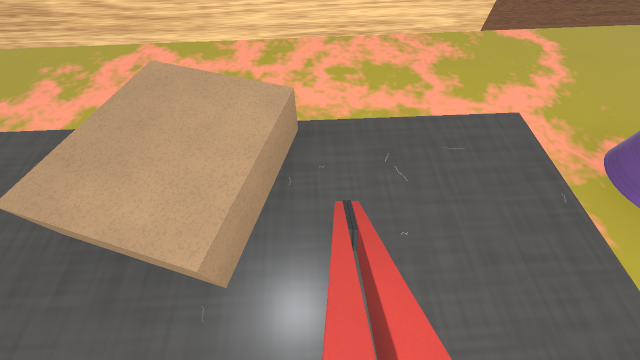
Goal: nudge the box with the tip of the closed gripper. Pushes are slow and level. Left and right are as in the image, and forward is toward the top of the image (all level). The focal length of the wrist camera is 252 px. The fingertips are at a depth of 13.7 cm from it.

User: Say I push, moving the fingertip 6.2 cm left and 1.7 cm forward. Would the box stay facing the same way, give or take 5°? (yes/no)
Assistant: yes

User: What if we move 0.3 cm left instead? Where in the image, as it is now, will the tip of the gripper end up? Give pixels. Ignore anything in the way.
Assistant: (341, 208)
